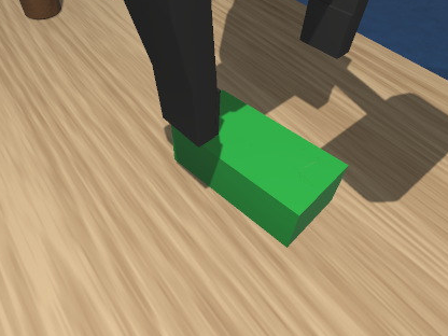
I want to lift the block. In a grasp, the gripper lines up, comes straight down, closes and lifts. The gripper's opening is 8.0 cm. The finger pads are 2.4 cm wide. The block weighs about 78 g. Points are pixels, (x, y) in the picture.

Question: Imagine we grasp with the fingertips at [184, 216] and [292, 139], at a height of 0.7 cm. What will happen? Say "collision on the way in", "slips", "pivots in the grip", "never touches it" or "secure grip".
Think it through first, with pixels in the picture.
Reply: Way in: clear.
The fingers overlap it by 2.1 cm from their tips.
Width at the pads: 3.9 cm
Once gripped, the pads press on it head-on.
Weight: about 78 g
Center of mass: [252, 162], 0.1 cm horizontally from the middle of where it's gripped
The pads can hold that.
Answer: secure grip
